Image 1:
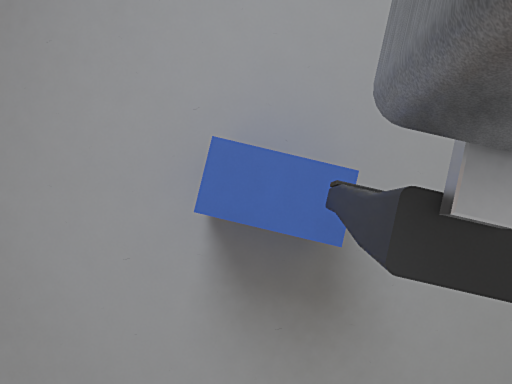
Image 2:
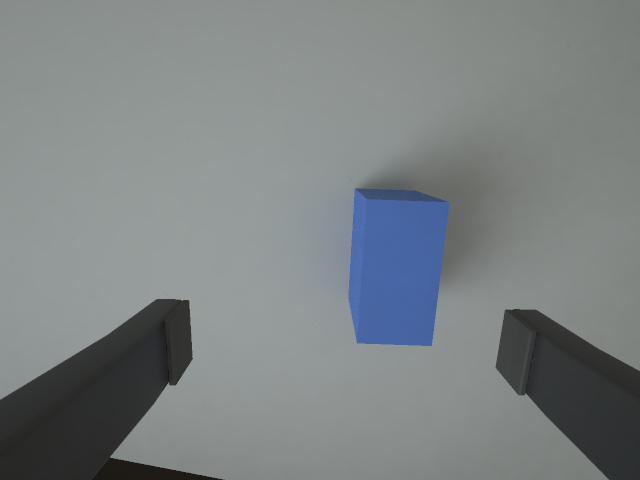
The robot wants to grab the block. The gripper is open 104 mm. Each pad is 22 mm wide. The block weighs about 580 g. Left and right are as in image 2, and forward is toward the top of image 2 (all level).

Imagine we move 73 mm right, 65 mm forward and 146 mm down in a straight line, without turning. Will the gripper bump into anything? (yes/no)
no
